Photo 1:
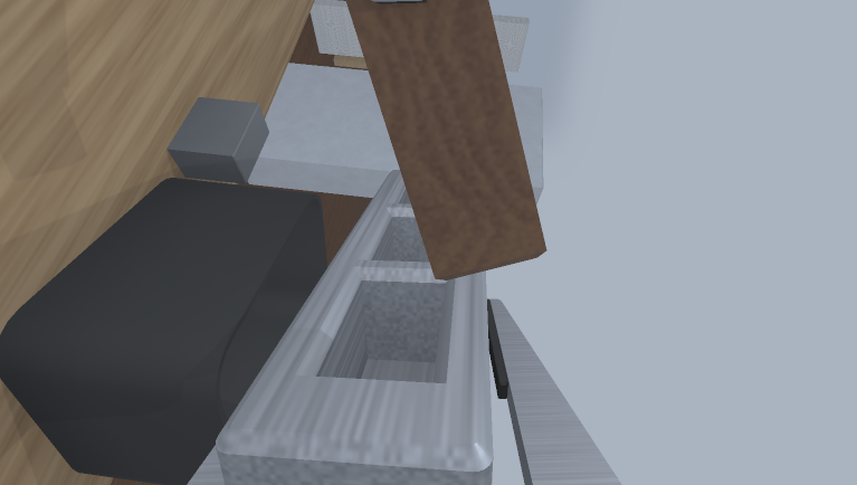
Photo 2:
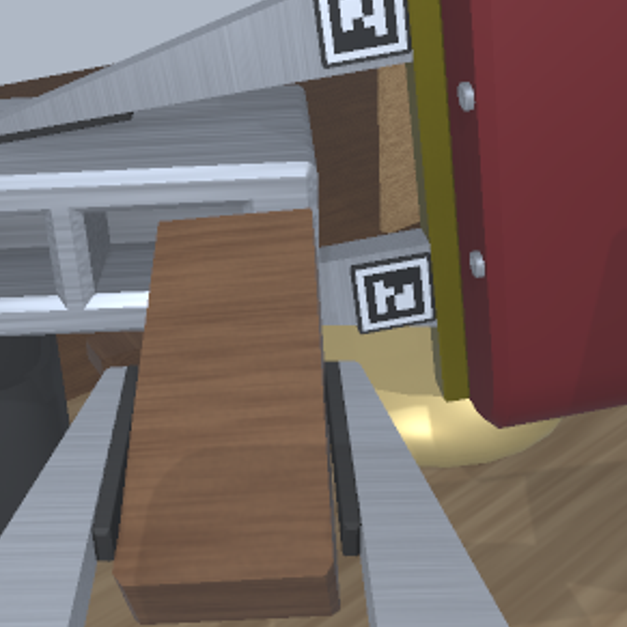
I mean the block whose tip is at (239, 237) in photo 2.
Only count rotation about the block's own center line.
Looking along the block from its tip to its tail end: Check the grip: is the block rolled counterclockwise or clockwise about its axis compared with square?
clockwise
